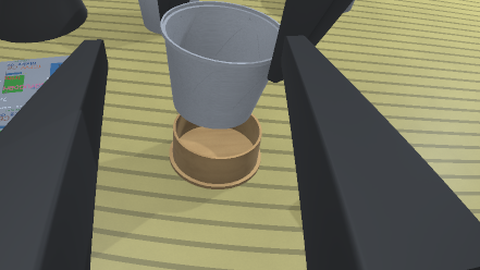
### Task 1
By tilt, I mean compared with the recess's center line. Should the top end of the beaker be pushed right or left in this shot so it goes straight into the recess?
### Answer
Left.
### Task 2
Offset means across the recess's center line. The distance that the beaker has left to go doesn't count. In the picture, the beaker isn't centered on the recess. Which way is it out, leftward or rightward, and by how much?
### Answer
Leftward, 4 mm
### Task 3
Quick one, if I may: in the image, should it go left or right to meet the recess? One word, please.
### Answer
right
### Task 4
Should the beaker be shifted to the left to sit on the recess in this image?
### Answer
No
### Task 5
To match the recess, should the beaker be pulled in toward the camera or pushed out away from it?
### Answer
Pulled in
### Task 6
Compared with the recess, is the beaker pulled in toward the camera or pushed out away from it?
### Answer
Pushed out
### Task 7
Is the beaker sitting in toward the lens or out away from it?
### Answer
out
